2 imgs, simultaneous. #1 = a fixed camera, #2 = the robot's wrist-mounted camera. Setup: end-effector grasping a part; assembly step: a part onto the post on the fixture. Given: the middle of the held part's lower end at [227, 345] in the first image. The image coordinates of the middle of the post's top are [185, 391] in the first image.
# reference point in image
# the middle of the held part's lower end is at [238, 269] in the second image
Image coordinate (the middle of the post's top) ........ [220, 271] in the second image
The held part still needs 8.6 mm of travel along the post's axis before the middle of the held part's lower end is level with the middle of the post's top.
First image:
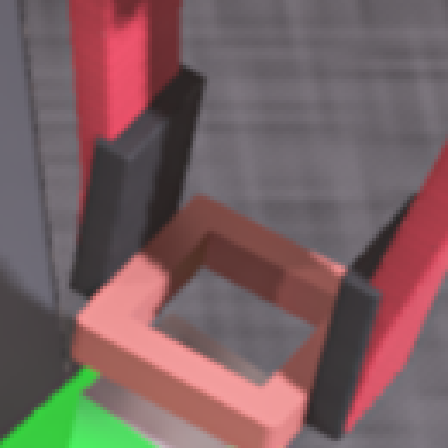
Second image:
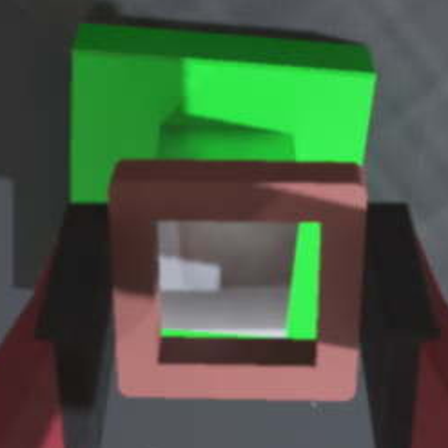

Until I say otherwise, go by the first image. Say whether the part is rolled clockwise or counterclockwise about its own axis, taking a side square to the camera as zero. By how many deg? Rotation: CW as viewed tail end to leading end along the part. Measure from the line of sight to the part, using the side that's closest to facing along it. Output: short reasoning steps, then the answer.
Across its leading end, its midline runs from [129, 291] to [327, 399]
Square to the camera, that would run from [113, 321] to [343, 368]
So it's rolled about 23° clockwise
Final answer: clockwise, 23°

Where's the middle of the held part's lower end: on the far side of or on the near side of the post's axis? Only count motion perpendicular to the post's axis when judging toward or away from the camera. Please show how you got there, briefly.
The first image: leading end at [227, 345], post at [185, 391]
The second image: leading end at [238, 269], post at [220, 271]
Let g be the gap along the axis, d the offset away from the first image's camera, and s the offset to the right in the first image
s ≈ 4.9 mm
In the first image it looks 8.7 mm out along the axis: 0.65 g + 0.76 d = 8.7
In the second image it looks -0.5 mm out along the axis: 0.51 g - 0.78 d - 0.35 s = -0.5
Solving: g = 8.6 mm, d = 4.1 mm
Final answer: far side

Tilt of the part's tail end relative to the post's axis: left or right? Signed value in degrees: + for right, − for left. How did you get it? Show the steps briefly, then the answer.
Leading end at [227, 345]
10 mm back along its center line: [237, 301]
If it were straight, that would be at [237, 303]
The difference has a component of 0.8 px left
At about 6.42 px/mm, that's 0.8 / 6.42 = 0.1 mm
Its tail end leans asin(0.1 / 10) = 1° that way, so its leading end points right
Final answer: -1

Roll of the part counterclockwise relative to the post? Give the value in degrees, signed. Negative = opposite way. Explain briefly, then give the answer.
Across its leading end, its midline runs from [129, 291] to [327, 399]
Matched to the post, that would run from [135, 286] to [322, 404]
So it's rolled about 5° counterclockwise
Final answer: 5

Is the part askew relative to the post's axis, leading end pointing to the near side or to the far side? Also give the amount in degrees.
near side, 3°
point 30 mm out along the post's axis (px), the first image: [213, 267]
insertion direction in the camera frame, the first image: [-0.04, 0.61, 0.79]
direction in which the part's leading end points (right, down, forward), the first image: [-0.04, 0.65, 0.76]
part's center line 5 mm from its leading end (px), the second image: [237, 284]
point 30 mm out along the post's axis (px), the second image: [217, 379]
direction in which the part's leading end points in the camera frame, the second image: [0.03, -0.50, 0.87]
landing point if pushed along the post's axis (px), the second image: [238, 241]
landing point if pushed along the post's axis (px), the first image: [219, 379]
